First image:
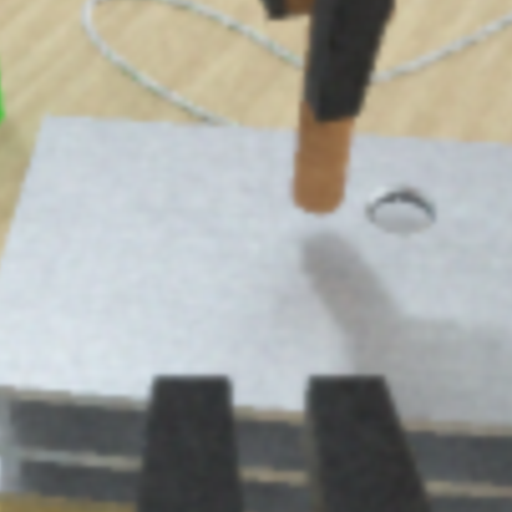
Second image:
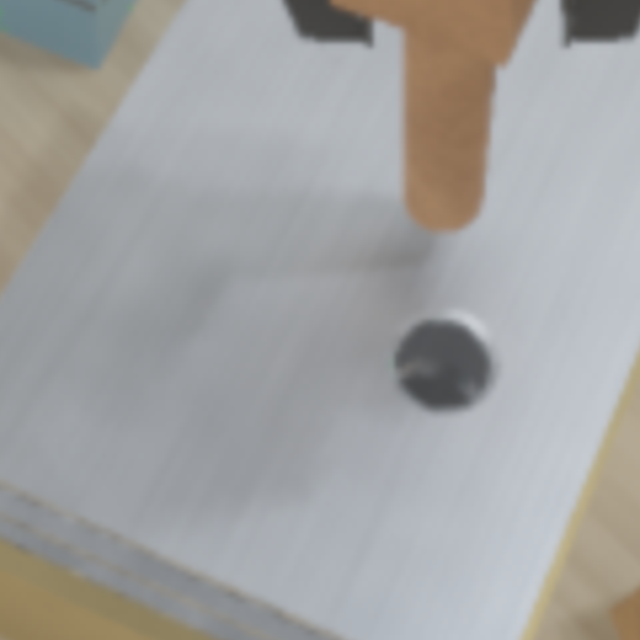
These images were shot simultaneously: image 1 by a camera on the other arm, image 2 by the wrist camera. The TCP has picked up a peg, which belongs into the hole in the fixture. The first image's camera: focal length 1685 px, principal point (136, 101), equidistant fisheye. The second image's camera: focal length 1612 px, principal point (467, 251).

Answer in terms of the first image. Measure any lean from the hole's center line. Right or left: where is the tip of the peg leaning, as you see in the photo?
left

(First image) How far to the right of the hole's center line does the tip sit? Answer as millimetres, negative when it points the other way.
-14

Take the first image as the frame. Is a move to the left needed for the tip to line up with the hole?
No

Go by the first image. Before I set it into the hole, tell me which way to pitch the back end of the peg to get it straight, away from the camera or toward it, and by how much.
Away from the camera by 4°

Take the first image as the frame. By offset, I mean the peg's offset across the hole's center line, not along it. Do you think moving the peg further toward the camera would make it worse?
Yes

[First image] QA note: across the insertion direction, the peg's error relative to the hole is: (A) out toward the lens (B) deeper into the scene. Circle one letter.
A

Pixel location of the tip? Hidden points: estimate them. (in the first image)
(317, 199)

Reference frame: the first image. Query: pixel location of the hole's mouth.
(401, 209)

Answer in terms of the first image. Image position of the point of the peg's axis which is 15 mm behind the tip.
(325, 131)

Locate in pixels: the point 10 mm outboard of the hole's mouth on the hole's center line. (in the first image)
(404, 163)

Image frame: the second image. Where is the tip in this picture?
(443, 200)

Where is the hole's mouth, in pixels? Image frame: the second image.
(443, 360)

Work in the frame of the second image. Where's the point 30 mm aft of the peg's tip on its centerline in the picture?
(450, 51)

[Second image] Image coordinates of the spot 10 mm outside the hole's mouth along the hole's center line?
(454, 322)

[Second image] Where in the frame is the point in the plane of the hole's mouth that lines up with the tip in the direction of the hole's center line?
(436, 231)

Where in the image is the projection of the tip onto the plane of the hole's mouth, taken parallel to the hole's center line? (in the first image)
(316, 232)
